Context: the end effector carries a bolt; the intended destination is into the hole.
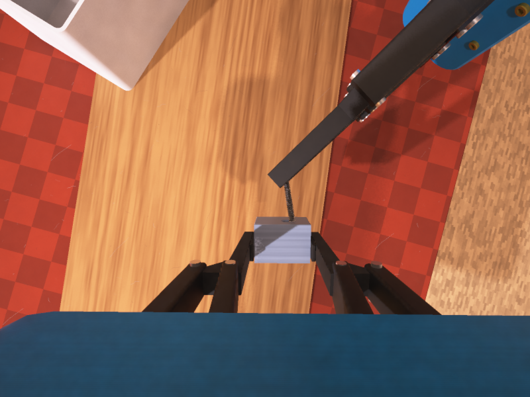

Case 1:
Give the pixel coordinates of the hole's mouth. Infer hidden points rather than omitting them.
[286, 220]
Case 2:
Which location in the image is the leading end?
[292, 221]
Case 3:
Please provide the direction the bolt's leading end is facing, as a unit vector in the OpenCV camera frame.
[0.16, 0.98, 0.15]
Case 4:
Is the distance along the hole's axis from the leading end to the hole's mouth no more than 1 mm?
yes
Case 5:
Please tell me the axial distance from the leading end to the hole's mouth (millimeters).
0.7 mm
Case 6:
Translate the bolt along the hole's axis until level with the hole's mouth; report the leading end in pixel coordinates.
[292, 222]
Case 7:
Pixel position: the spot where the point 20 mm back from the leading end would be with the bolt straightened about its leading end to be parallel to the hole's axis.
[292, 187]
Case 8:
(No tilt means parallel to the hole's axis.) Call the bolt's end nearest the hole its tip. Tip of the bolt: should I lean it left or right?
Left.
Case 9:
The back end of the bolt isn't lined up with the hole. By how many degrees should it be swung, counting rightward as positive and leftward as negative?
+9.3°
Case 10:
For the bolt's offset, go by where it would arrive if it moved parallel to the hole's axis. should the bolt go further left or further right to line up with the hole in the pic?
further left
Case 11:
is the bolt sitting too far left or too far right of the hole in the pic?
too far right
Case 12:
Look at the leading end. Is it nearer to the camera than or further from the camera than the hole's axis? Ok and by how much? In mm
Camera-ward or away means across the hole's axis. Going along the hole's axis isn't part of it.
Hard to tell from this view: somewhere between 10.0 mm nearer and 2.0 mm further. A closer look or another angle would help.
